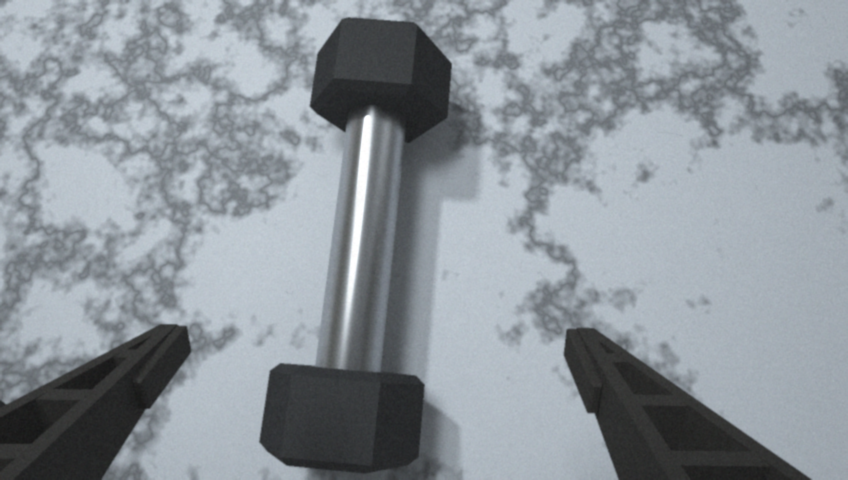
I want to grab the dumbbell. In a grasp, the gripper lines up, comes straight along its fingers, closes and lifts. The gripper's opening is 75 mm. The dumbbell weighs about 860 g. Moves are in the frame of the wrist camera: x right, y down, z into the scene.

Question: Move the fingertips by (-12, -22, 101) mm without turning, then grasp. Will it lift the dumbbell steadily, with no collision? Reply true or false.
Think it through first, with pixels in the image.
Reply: Open fingertips: (273, 234) and (466, 236)
Their height above the table: 25 mm
Way in: clear.
The fingers overlap it by 16 mm from their tips.
Width at the pads: 23 mm
Once gripped, the pads press on it about 5° from head-on.
Weight: about 860 g
Center of mass: (363, 237)
The pads can hold that.
Answer: true

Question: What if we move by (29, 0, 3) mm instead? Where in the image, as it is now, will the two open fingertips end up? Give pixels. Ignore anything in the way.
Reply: (339, 334) and (702, 338)

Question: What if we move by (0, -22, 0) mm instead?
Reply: (192, 230) and (565, 233)
